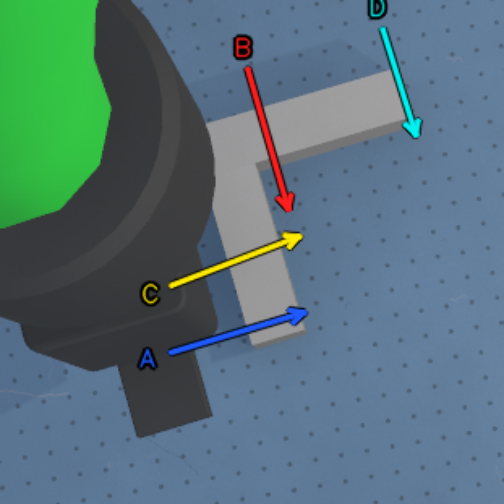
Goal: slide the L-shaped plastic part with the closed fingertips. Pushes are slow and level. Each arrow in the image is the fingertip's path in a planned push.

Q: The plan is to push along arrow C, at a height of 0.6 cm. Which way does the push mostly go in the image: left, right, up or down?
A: right

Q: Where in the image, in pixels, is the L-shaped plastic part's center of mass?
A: (282, 184)

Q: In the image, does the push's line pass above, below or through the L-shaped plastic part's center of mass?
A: Below it

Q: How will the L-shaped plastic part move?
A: It slides, and turns counterclockwise by about 15° (seen from above).
